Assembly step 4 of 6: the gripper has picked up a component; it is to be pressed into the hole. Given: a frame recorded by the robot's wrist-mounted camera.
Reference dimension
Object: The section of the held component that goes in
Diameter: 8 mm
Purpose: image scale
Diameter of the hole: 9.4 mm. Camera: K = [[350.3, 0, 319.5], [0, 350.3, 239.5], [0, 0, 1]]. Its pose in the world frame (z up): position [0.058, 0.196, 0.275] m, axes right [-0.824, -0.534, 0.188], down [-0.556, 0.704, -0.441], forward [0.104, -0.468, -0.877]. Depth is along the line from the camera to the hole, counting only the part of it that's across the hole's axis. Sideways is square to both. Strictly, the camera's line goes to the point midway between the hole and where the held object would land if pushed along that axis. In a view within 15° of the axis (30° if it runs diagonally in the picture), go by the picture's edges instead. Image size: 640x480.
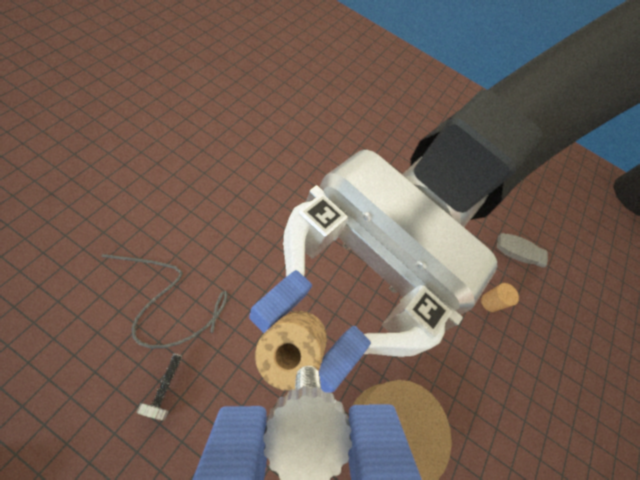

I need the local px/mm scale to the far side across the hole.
2.8
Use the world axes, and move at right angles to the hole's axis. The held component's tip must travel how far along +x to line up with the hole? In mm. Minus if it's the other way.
9.2
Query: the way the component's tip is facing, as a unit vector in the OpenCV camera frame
[-0.03, 0.06, 1.00]
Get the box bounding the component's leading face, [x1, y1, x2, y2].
[296, 365, 319, 388]
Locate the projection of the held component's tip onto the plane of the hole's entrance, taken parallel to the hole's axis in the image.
(310, 371)
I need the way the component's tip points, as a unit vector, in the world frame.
[0.10, -0.41, -0.91]
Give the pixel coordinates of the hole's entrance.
(287, 356)
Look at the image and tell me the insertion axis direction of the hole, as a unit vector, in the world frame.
[0.00, -0.47, -0.88]
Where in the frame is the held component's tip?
(307, 377)
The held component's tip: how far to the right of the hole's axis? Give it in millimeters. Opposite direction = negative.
9.2
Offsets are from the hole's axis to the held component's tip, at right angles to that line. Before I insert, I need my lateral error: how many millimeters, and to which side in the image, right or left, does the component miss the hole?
9.2 mm, right
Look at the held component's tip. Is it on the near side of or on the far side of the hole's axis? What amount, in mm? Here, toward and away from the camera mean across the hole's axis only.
0.8 mm to the far side
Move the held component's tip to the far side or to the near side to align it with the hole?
Near side
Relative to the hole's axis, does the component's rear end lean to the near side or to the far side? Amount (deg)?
3° to the near side
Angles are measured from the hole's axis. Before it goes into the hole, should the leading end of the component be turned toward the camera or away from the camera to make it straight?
toward
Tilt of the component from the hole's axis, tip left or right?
Left
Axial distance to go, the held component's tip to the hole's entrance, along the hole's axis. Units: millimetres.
6.4 mm
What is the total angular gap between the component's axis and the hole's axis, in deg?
7
